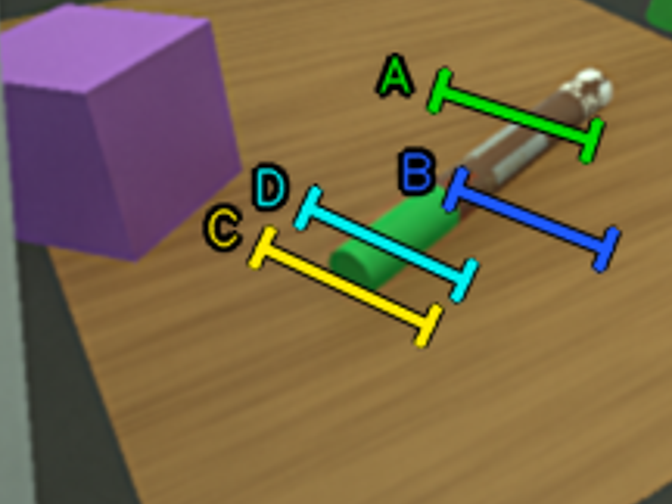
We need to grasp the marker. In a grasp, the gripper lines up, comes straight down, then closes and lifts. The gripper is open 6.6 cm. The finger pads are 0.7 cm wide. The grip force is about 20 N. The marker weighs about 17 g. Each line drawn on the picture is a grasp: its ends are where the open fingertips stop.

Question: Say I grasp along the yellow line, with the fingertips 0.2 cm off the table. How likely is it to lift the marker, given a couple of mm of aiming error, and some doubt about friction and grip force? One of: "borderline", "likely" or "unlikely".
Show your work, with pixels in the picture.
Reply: Open fingertips: (262, 247) and (428, 325)
Way in: clear.
The fingers overlap it by 1.4 cm from their tips.
Width at the pads: 1.5 cm
Once gripped, the pads press on it head-on.
Weight: about 17 g
Center of mass: (492, 166), 6.9 cm horizontally from the middle of where it's gripped
The pads can hold that.
Answer: likely
